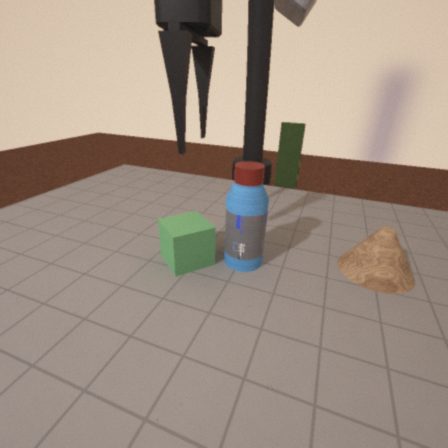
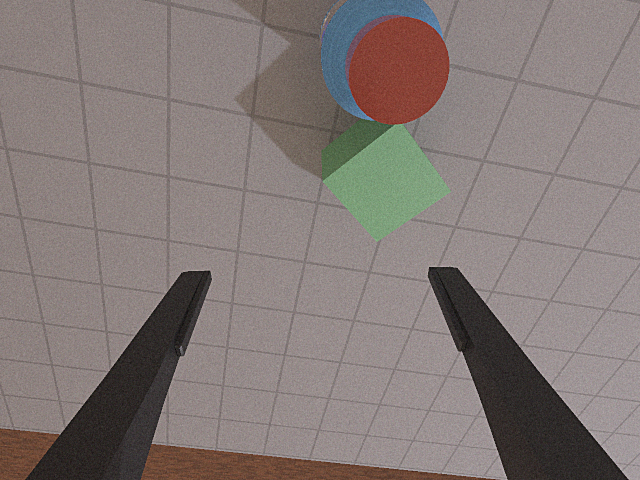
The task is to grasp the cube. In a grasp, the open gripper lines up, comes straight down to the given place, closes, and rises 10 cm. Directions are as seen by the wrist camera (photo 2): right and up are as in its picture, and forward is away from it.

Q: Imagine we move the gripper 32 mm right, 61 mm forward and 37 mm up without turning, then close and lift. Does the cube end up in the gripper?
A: No

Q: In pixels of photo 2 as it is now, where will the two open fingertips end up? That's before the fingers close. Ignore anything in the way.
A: (310, 188) and (458, 186)
